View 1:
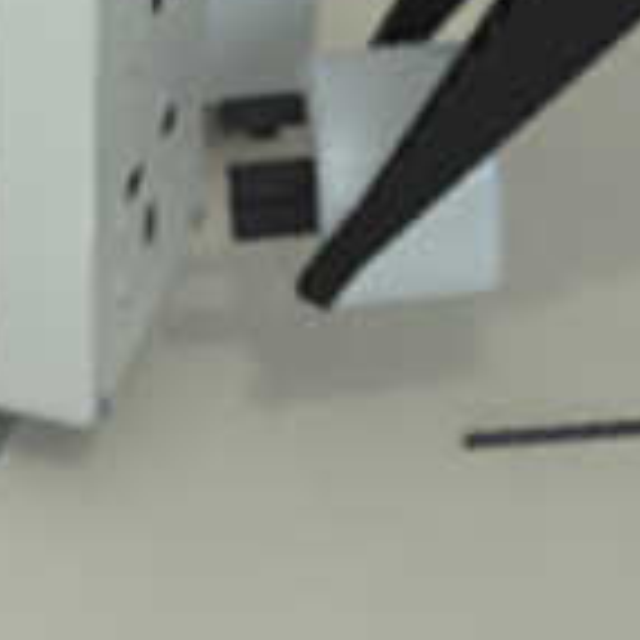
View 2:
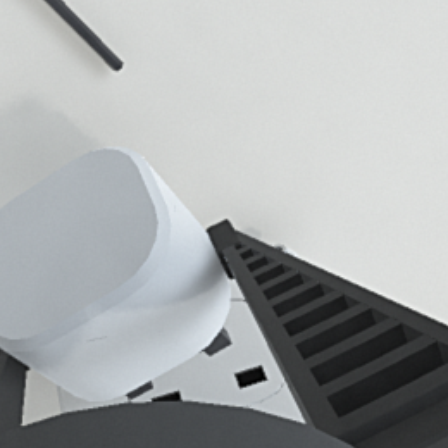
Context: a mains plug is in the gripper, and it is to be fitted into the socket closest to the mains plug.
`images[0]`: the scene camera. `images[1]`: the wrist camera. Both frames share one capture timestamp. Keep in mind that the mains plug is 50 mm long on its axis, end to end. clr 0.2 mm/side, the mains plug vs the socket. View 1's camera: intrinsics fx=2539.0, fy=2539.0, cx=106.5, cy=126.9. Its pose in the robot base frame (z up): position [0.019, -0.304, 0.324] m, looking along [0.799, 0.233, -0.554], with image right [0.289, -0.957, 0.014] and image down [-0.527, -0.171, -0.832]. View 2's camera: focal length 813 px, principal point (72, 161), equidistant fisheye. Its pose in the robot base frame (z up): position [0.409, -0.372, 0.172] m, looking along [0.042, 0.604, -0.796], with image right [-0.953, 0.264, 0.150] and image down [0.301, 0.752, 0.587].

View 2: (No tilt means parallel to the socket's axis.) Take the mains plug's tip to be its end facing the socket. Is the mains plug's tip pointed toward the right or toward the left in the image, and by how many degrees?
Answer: Toward the right, 19°
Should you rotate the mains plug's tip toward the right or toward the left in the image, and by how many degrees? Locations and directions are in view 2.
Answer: Toward the left, 19°
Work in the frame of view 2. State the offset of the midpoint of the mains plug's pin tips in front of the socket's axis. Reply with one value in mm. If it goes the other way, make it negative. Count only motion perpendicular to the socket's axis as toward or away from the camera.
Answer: 0
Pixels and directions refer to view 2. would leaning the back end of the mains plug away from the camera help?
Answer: yes
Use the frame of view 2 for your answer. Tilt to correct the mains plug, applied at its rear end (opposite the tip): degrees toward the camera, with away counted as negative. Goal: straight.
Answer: -8°
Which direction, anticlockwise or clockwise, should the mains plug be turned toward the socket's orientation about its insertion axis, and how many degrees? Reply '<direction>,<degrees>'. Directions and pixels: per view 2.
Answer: clockwise,2
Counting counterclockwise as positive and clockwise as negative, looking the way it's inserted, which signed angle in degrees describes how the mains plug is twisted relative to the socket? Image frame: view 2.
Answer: 2°
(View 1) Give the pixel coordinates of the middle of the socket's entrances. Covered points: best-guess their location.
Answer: (150, 192)
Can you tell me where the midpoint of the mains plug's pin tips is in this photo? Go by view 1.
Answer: (227, 189)
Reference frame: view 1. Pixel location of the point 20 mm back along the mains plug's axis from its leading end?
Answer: (331, 178)
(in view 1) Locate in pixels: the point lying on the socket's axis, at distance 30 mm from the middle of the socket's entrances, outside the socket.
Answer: (303, 222)
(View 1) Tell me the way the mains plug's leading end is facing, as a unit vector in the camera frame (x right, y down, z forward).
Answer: [-0.99, 0.10, 0.03]
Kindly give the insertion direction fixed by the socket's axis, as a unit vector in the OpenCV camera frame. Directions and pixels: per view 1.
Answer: [-0.95, -0.18, 0.25]
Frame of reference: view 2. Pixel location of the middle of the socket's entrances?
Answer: (199, 361)
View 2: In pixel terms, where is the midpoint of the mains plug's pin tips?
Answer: (168, 336)
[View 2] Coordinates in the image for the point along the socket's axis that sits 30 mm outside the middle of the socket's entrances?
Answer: (182, 286)
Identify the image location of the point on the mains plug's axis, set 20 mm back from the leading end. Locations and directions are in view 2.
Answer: (129, 302)
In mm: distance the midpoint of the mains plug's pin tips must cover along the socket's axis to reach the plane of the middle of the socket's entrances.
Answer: 13 mm
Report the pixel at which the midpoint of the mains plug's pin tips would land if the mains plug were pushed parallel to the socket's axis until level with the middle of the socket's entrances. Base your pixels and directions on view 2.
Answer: (176, 367)
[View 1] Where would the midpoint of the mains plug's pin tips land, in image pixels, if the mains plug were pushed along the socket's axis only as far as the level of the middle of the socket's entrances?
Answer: (160, 176)
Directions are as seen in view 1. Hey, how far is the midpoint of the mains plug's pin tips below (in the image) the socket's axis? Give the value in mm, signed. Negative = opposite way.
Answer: -3
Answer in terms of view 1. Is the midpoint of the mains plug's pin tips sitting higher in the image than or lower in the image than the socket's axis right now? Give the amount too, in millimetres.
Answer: 3 mm higher
